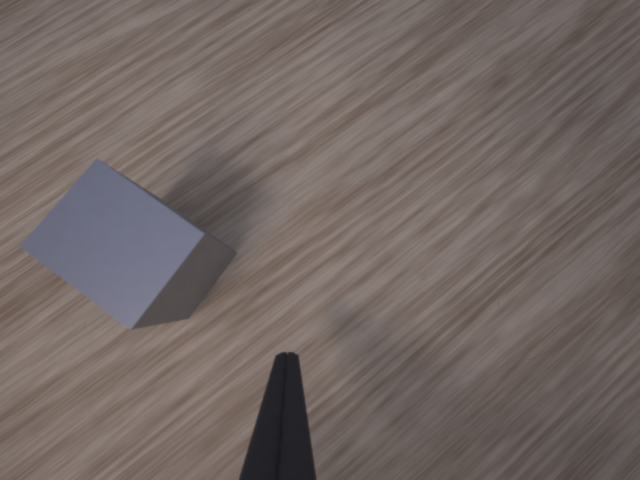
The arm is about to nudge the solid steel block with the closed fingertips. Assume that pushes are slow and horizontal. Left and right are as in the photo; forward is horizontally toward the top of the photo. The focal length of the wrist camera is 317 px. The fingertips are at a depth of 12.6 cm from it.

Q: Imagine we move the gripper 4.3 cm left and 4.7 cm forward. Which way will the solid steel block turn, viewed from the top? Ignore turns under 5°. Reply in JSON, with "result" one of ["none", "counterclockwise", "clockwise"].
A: {"result": "counterclockwise"}

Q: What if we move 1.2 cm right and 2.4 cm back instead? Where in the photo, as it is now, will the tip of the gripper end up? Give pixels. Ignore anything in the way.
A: [319, 423]

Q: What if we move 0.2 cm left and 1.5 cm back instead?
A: [280, 399]

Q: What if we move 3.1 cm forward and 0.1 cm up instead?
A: [288, 281]

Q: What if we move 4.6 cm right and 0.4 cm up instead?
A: [405, 359]

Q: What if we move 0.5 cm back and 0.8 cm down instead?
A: [289, 366]

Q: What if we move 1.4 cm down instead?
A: [290, 352]
